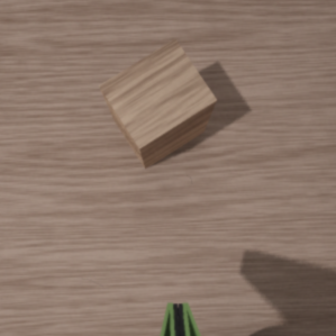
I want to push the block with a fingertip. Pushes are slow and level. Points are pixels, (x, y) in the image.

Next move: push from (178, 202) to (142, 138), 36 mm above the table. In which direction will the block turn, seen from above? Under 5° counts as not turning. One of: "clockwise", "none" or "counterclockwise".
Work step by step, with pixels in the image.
In the image, it goes mostly up.
The center of mass is at (158, 112).
The push's line passes left of the center of mass.
Pushing up, left of the center of mass, turns it clockwise.
Answer: clockwise
